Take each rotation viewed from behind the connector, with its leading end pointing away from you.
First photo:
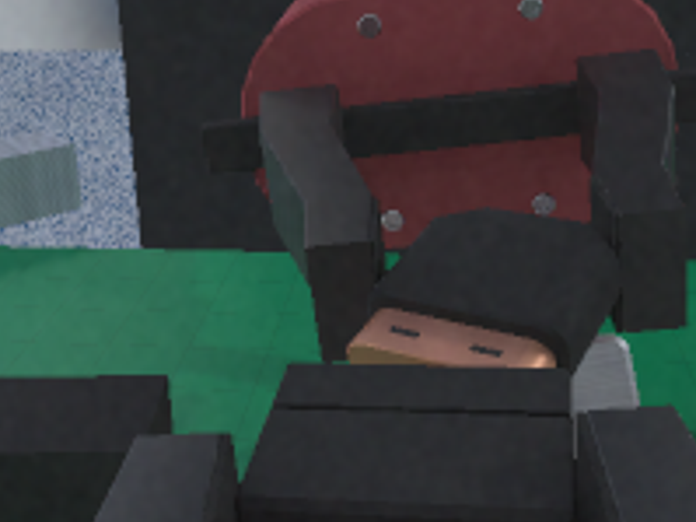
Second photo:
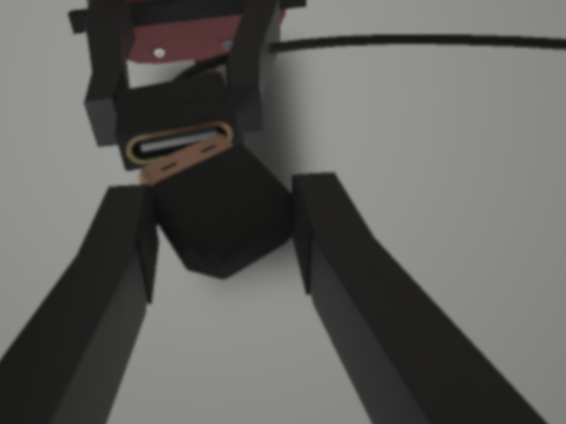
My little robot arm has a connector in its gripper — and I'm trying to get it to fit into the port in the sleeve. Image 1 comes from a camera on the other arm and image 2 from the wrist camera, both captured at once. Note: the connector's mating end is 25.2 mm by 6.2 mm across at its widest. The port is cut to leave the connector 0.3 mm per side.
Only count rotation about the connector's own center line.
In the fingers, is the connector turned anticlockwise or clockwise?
Clockwise
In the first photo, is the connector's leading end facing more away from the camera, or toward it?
Toward
